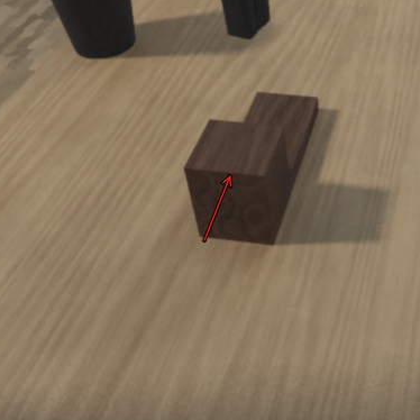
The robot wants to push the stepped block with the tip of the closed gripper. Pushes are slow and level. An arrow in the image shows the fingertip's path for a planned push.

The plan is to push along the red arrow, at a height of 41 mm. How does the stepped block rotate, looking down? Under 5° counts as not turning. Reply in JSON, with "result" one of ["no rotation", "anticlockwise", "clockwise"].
{"result": "no rotation"}
